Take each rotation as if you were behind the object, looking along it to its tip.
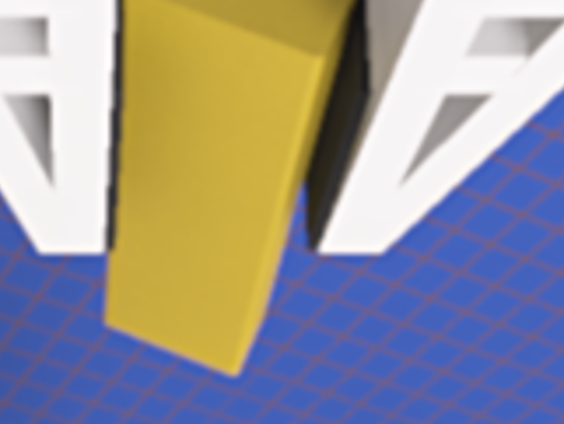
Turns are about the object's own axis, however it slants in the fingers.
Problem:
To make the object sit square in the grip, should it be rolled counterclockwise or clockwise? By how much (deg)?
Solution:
24° counterclockwise
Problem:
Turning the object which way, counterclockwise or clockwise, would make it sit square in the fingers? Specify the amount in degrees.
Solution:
24° counterclockwise
